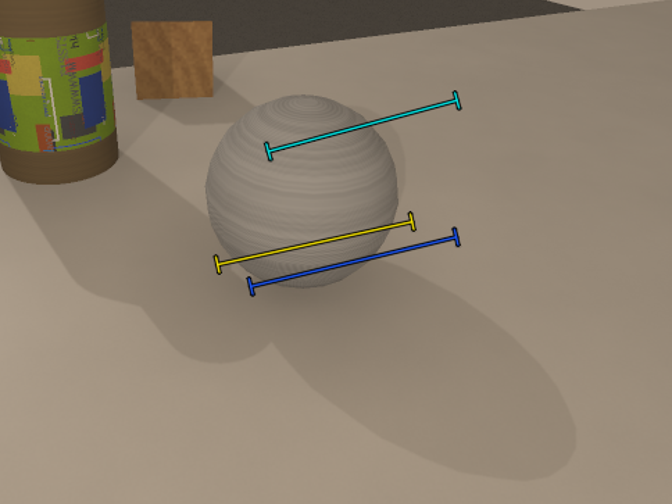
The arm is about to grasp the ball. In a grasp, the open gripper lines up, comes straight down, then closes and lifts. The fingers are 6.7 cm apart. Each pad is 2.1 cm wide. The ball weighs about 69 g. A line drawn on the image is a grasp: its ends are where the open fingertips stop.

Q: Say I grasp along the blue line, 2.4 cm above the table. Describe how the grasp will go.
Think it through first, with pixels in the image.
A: Open fingertips: (250, 286) and (456, 237)
Way in: clear.
The fingers overlap it by 2.6 cm from their tips.
They only catch its edge, so the first finger pushes it aside.
Answer: A finger catches its edge, and pushes it aside.
